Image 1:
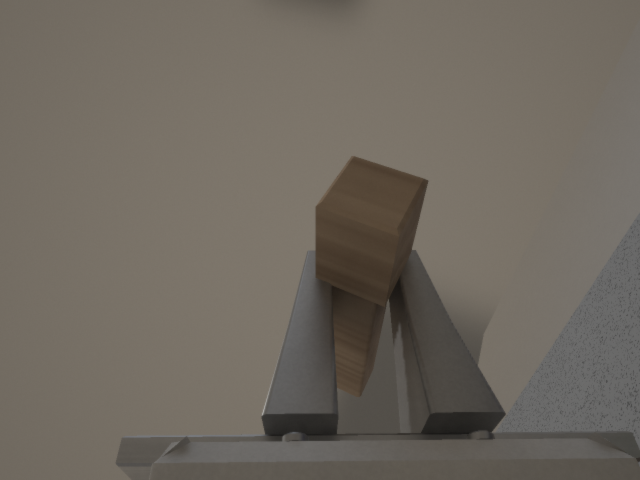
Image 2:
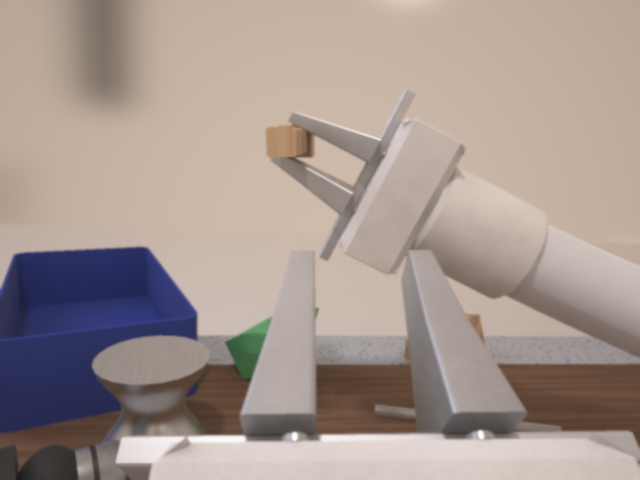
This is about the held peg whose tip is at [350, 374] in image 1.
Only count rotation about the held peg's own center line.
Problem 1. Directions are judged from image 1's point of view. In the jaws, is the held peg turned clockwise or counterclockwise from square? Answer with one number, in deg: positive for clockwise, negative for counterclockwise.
27
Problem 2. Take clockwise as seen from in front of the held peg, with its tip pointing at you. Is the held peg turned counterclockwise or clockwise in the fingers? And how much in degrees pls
27° counterclockwise
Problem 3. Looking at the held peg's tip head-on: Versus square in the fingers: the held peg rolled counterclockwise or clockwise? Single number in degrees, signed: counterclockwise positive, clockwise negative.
27
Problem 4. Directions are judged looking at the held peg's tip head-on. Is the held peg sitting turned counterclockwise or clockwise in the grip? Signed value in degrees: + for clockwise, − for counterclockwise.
-27
